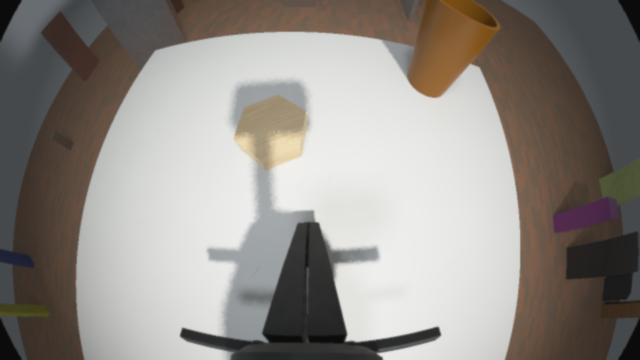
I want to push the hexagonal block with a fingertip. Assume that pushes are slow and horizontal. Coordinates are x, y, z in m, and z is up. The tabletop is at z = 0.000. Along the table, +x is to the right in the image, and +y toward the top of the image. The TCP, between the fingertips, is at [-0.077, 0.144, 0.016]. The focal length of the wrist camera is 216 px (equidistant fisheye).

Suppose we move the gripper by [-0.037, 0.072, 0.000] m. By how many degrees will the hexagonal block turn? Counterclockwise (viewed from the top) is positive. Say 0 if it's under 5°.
-20

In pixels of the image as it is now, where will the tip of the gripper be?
[266, 135]
